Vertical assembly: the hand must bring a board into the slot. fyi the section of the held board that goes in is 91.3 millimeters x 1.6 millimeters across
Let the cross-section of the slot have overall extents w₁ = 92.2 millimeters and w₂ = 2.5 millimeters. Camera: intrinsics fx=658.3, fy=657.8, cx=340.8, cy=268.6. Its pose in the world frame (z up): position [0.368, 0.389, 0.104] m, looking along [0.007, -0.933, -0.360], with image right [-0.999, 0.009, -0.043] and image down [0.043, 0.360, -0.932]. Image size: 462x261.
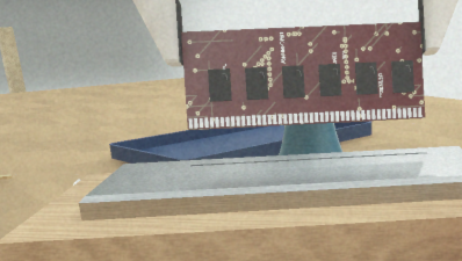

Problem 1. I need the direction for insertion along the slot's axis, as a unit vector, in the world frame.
[0.00, 0.00, -1.00]
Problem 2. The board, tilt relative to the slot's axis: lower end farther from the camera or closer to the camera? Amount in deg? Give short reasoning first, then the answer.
If it were straight, the board would be seen about 81° from end-on
It's seen about 100° from end-on
Its back end leans 100 - 81 = 19° farther from the camera, so its lower end points closer to the camera
So: closer, 19°
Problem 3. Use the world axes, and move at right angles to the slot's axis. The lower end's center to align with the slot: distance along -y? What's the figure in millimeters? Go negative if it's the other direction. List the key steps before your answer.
Move right ≈ 0.1 mm, along [-1.00, -0.05, 0.00]
Move farther from the camera ≈ -1.9 mm, along [0.05, -1.00, 0.00]
y: 0.1 × -0.05 + -1.9 × -1.0 = 1.9 mm
So: -1.9
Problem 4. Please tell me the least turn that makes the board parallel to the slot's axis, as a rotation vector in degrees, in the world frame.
[-19, -1, 0]
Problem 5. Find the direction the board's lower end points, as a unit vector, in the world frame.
[-0.01, 0.32, -0.95]
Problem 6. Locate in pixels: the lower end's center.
[307, 123]
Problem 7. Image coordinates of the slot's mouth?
[309, 159]
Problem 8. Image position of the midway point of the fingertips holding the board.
[303, 58]
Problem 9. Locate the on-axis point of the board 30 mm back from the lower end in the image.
[302, 45]
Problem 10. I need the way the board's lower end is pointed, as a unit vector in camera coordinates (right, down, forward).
[0.06, 1.00, 0.04]
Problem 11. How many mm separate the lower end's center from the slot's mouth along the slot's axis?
13.3 mm
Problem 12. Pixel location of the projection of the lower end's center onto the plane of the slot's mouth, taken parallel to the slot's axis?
[309, 158]
